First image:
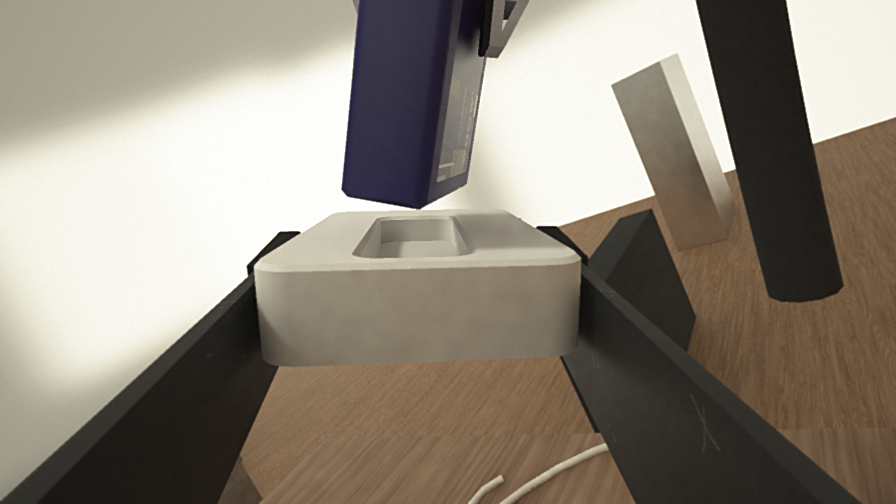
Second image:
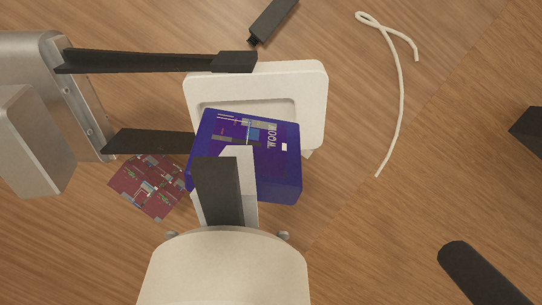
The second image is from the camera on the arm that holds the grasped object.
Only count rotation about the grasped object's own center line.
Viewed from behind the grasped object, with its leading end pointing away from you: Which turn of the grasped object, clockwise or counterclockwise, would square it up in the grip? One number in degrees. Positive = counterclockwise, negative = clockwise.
11
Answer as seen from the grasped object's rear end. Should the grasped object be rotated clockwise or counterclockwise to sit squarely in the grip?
counterclockwise
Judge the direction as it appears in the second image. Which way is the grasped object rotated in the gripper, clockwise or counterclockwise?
clockwise
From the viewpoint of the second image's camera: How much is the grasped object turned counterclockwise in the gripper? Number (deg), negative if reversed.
-11
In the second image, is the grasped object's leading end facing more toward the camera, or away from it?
away
